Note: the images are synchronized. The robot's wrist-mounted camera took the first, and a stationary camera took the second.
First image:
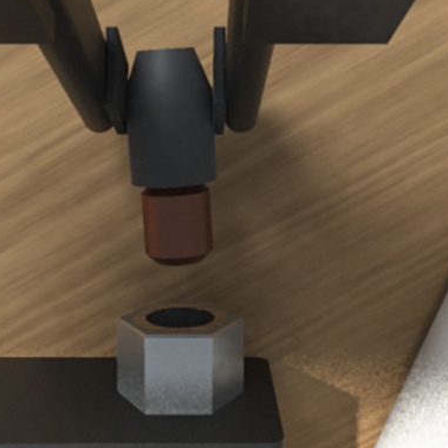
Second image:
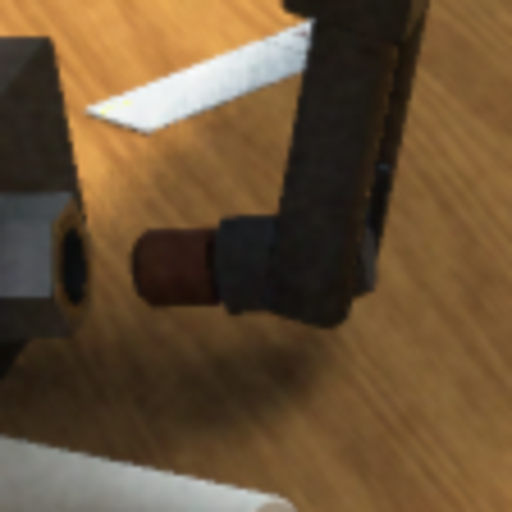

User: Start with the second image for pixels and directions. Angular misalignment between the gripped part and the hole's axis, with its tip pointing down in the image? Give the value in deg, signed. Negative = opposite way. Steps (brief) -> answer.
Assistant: Tip at [137, 269]
30 mm back along its center line: [329, 261]
If it were straight, that would be at [327, 267]
The difference has a component of 5.9 px up in the image
At about 6.64 px/mm, that's 5.9 / 6.64 = 0.9 mm
Its back end leans asin(0.9 / 30) = 2° that way, so its tip points down in the image
=> 2

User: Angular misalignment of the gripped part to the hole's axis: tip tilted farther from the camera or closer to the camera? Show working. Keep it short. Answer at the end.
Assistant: If it were straight, the gripped part would be seen about 72° from end-on
It's seen about 75° from end-on
Its back end leans 75 - 72 = 3° farther from the camera, so its tip points closer to the camera
=> closer
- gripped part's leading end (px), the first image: [180, 259]
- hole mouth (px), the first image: [180, 317]
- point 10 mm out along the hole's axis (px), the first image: [180, 261]
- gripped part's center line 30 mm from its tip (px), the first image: [167, 87]
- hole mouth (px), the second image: [73, 266]
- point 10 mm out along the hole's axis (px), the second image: [136, 265]
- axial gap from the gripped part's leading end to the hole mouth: 10.2 mm
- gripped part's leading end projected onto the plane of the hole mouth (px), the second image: [74, 270]
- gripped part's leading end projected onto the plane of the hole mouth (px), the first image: [180, 316]

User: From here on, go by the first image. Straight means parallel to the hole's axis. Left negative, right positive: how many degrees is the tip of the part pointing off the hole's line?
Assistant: 4°

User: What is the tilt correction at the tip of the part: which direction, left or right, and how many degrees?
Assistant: Left, 4°
